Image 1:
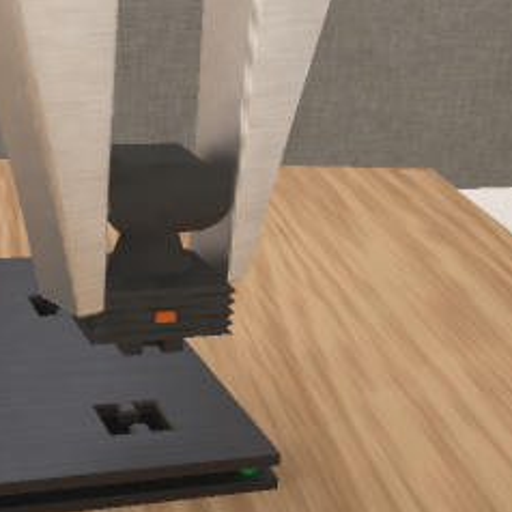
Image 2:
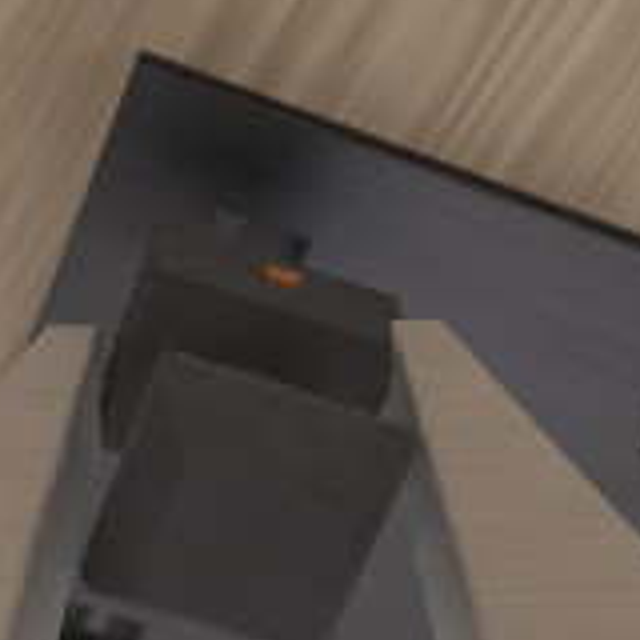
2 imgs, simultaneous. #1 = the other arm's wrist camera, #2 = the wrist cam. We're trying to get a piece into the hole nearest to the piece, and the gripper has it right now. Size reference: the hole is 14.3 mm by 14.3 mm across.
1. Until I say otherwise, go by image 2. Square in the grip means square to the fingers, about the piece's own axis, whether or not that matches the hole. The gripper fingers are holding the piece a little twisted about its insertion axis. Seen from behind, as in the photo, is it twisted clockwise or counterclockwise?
Clockwise
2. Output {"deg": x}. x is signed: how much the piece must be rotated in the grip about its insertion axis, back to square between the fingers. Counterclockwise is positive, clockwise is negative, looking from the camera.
{"deg": 21}
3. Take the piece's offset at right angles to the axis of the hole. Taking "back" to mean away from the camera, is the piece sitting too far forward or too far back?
too far forward
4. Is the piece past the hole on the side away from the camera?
No
